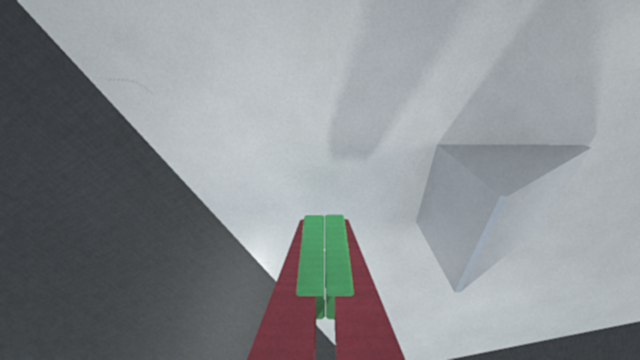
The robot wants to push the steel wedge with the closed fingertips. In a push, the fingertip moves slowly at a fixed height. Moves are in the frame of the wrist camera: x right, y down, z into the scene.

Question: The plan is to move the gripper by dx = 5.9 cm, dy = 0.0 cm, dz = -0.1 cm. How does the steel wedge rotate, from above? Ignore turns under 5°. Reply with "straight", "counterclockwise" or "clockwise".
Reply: counterclockwise
